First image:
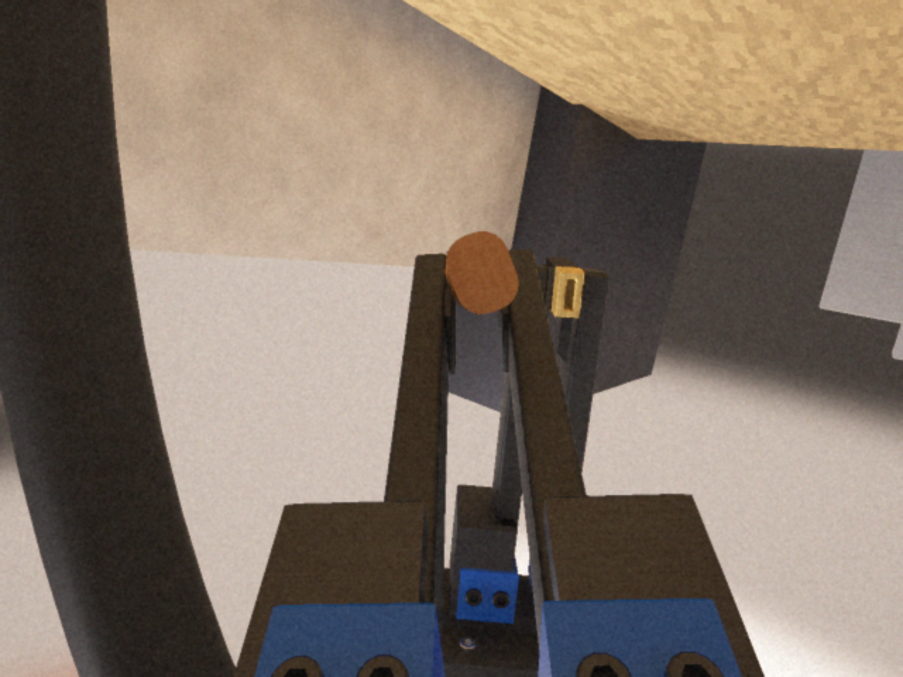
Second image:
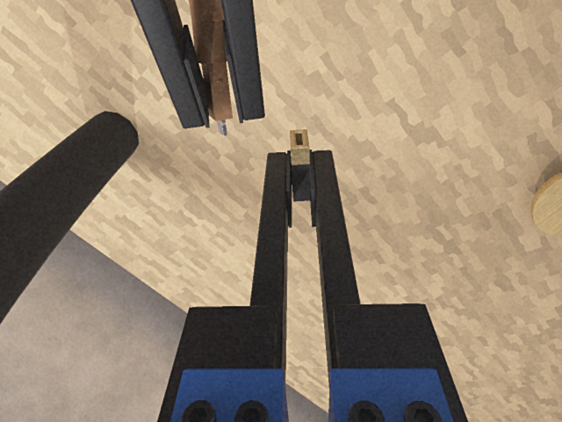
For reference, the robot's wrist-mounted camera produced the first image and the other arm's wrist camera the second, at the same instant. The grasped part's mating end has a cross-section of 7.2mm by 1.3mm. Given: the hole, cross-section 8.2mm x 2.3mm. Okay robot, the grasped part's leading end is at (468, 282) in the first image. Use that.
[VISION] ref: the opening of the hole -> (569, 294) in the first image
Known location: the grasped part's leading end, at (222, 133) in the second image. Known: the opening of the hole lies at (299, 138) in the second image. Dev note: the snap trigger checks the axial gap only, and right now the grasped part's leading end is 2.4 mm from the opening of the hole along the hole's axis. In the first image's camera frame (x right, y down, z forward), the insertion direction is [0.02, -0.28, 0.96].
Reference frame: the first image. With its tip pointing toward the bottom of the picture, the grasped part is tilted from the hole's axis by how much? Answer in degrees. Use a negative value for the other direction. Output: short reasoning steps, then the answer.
Tip at (468, 282)
50 mm back along its center line: (481, 273)
If it were straight, that would be at (474, 339)
The difference has a component of 64.7 px toward the top of the picture
At about 5.69 px/mm, that's 64.7 / 5.69 = 11.4 mm
Its tail end leans asin(11.4 / 50) = 13° that way, so its tip points toward the bottom of the picture
=> 13

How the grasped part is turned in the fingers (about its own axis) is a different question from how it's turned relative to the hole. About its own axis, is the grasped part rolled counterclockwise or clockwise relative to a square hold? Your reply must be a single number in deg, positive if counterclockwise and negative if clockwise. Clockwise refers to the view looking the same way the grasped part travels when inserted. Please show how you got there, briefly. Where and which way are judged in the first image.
Across its tip, its midline runs from (463, 269) to (473, 296)
Square in the fingers, that would run from (467, 268) to (469, 297)
So it's rolled about 18° counterclockwise
=> 18

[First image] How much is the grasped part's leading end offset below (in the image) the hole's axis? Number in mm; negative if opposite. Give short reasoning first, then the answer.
Tip at (468, 282), hole at (569, 294)
Gap along the axis ≈ 2.4 mm
Pushed straight in, it lands at (468, 281)
Its miss has a component of 13.4 px toward the top of the picture
Scale that way ≈ 3.77 px/mm
Offset = 13.4 / 3.77 = 3.6 mm
=> -3.6

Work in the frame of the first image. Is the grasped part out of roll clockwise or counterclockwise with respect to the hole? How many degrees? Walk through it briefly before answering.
Across its tip, its midline runs from (463, 269) to (473, 296)
Matched to the hole, that would run from (469, 268) to (467, 297)
So it's rolled about 24° counterclockwise
=> Counterclockwise, 24°
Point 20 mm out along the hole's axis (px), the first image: (586, 314)
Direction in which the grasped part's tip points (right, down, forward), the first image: [0.00, -0.06, 1.00]
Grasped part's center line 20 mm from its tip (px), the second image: (214, 73)
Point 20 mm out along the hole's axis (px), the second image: (297, 81)
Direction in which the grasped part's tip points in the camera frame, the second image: [0.06, 0.88, 0.48]
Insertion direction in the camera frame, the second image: [0.07, 0.74, 0.67]
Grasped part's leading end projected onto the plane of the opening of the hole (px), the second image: (223, 139)

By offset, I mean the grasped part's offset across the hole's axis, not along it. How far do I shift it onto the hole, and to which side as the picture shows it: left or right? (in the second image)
26.4 mm to the right

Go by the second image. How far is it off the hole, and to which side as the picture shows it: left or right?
26.4 mm to the left
